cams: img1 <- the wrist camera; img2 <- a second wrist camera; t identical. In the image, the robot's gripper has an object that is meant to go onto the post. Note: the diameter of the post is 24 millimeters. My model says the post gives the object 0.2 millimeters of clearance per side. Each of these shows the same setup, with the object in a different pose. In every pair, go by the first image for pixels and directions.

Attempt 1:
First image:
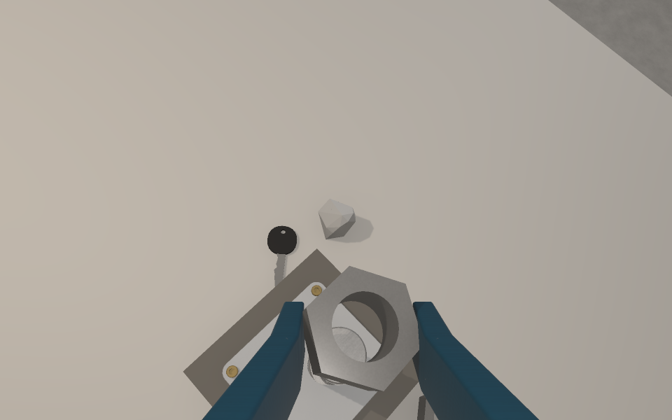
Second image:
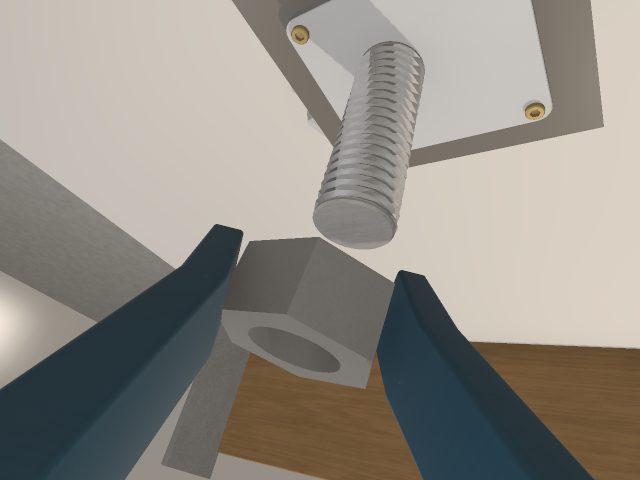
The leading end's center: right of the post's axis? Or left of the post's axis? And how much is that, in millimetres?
Right, 3.7 mm
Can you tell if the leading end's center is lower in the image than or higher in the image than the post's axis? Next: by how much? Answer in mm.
Higher, 7.6 mm

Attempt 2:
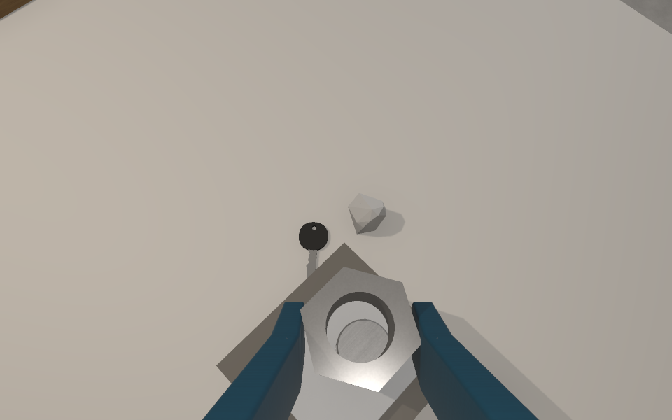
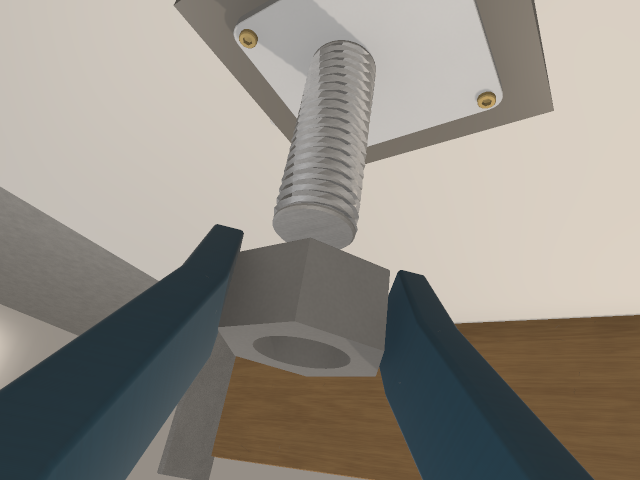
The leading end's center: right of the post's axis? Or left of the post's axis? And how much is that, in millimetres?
Left, 3.2 mm
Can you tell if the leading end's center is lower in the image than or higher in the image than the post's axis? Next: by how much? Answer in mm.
Higher, 4.9 mm

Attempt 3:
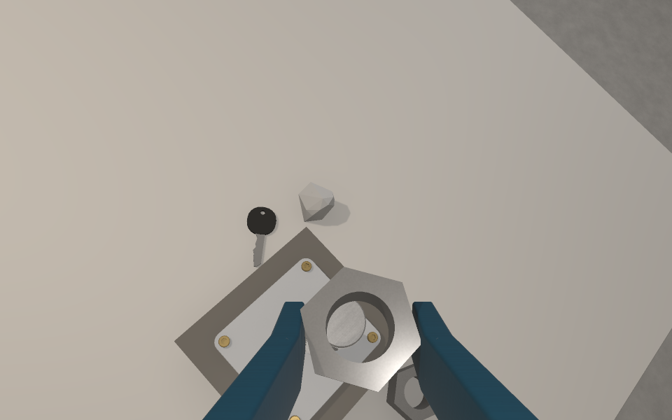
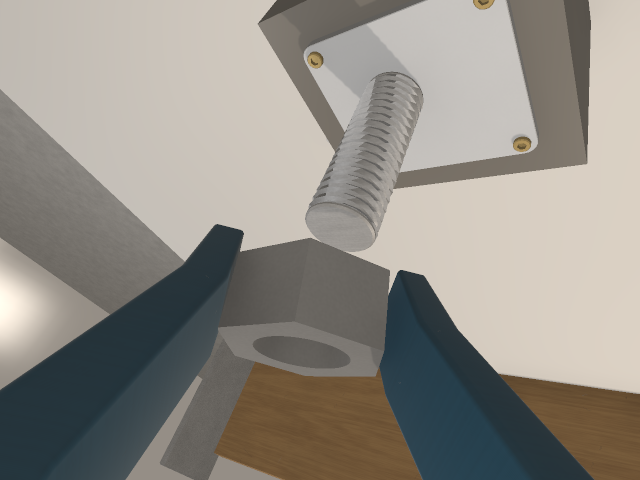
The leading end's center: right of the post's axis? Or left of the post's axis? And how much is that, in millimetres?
Right, 1.4 mm
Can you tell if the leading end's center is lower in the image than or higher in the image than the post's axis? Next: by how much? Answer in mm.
Lower, 6.9 mm
